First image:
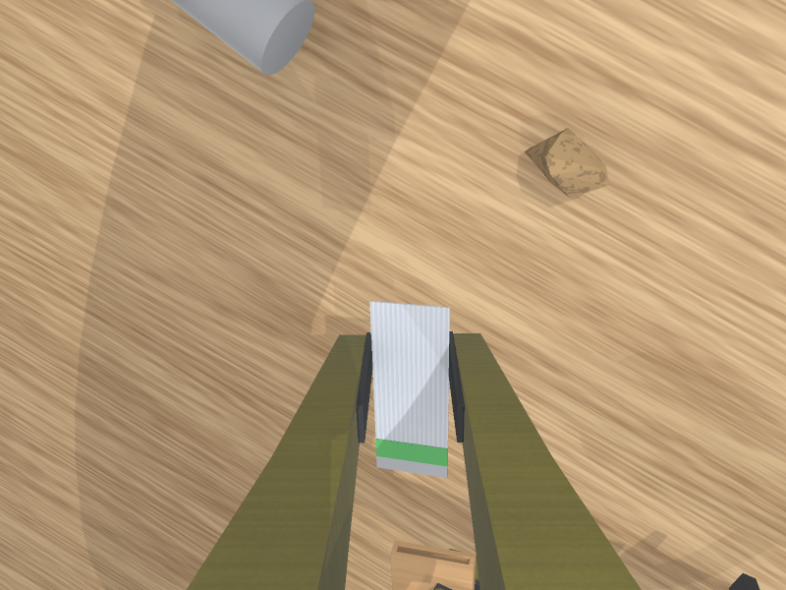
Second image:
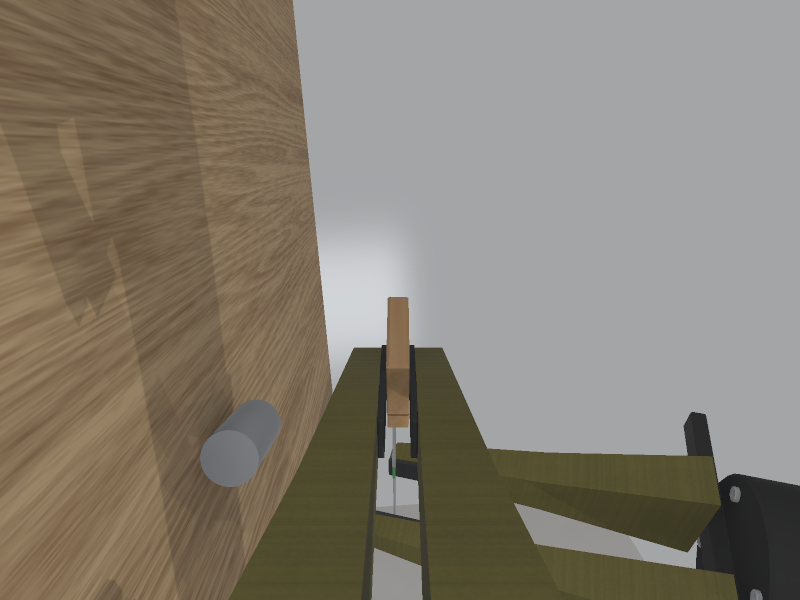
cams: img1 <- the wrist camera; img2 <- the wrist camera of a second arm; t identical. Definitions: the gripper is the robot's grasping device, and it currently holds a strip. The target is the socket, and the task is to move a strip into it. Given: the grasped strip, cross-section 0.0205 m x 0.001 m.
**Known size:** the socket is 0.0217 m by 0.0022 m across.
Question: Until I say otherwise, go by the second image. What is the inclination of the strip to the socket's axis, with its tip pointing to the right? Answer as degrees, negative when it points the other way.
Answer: 0.1
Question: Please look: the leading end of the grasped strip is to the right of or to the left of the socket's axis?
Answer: left
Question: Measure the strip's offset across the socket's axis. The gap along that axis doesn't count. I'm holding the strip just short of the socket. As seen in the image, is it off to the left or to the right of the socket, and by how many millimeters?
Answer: To the left, 1 mm
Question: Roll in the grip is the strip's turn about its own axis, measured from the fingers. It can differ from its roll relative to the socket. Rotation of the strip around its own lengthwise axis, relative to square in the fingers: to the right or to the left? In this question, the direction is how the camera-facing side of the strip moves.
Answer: right
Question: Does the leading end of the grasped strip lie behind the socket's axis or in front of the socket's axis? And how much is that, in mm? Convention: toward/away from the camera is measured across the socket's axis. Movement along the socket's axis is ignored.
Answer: 6 mm behind
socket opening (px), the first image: (432, 554)
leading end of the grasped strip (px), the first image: (411, 471)
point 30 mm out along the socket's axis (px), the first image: (431, 474)
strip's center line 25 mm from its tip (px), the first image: (410, 396)
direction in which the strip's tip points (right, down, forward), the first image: [0.03, 0.92, 0.39]
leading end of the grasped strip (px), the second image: (394, 432)
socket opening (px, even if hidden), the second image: (398, 389)
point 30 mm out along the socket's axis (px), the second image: (398, 451)
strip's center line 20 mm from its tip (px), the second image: (394, 467)
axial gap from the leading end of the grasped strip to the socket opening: 29 mm
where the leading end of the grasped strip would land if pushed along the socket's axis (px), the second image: (393, 373)
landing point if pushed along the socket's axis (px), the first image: (414, 547)
